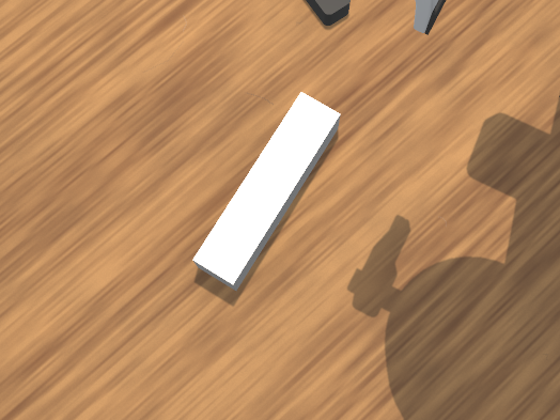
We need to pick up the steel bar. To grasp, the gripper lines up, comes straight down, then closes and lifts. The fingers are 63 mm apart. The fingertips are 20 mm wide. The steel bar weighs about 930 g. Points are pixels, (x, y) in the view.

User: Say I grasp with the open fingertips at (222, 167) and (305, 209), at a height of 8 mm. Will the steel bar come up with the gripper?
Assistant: Yes.
